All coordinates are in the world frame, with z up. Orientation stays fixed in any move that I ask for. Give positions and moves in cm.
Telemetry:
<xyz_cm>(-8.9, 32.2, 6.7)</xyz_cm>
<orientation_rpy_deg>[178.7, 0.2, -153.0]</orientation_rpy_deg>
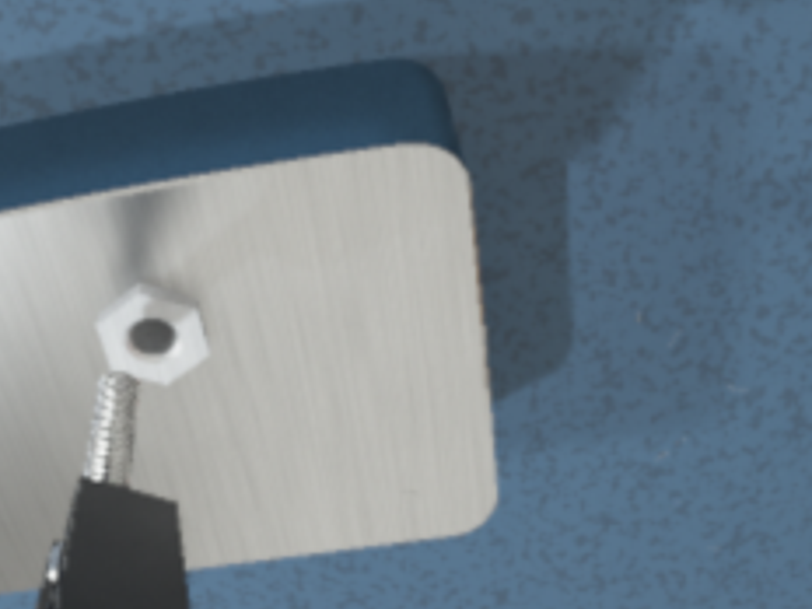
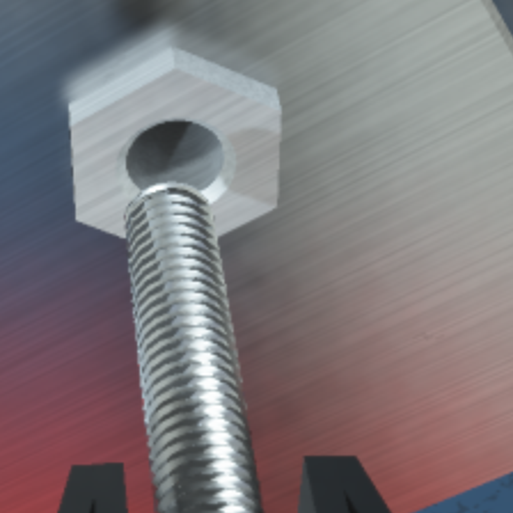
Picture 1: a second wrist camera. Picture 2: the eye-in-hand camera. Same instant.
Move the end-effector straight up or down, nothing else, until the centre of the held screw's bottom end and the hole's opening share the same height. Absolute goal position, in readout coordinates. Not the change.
(-8.9, 32.2, 5.7)
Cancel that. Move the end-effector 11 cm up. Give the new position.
(-8.9, 32.2, 17.7)
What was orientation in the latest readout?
[178.7, 0.2, -153.0]
